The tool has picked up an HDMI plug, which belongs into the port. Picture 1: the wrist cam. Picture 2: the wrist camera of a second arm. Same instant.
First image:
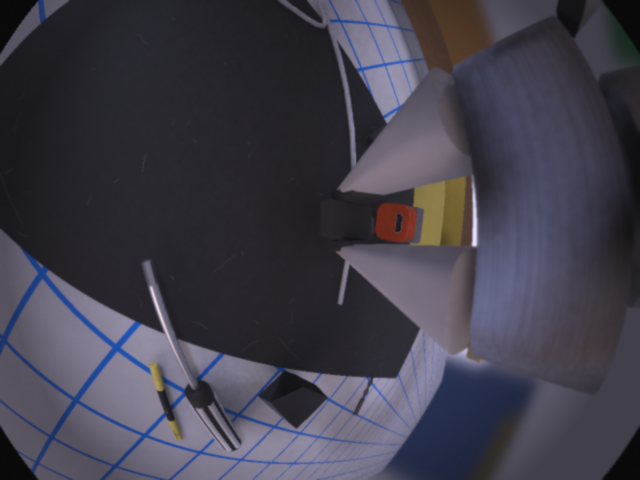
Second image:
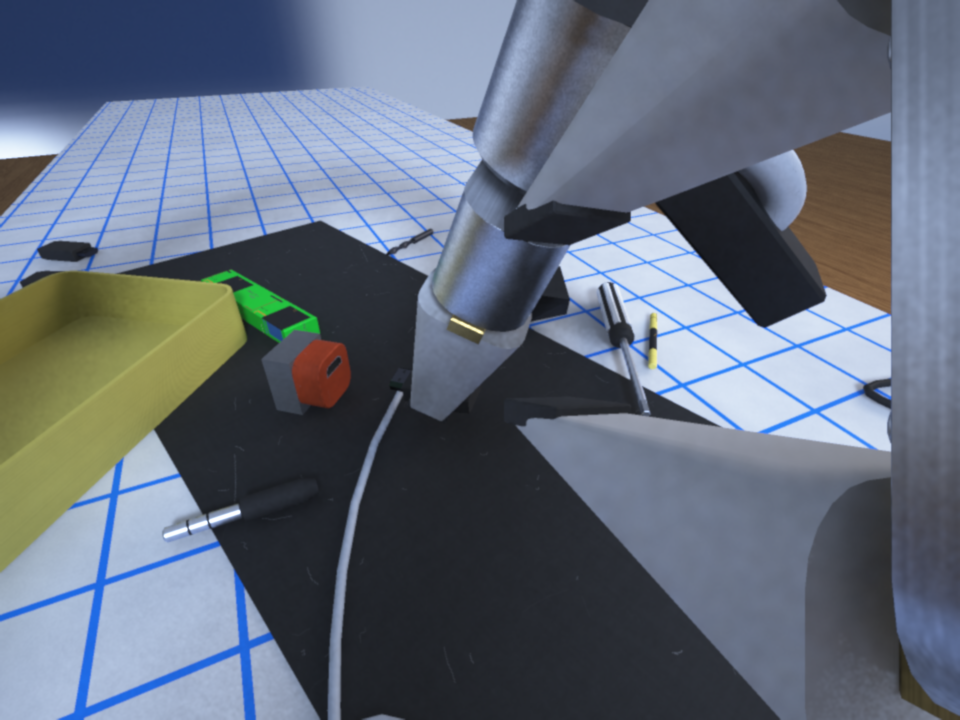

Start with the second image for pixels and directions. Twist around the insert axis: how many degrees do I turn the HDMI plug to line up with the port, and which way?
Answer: 9°, clockwise
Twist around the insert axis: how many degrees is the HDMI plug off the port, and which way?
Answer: 9°, counterclockwise
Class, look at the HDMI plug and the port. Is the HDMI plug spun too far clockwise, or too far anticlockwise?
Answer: anticlockwise
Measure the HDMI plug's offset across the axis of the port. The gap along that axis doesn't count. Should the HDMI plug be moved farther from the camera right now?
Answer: No
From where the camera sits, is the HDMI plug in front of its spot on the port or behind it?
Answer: behind
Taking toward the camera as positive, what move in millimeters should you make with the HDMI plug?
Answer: 6.0 mm
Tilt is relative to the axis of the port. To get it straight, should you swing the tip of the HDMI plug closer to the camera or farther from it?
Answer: closer
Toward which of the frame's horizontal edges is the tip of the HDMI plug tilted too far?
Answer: Toward the top edge
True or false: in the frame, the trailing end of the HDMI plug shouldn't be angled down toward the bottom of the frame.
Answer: True
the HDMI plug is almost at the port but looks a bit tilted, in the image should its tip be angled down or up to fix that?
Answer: its tip should be angled down.
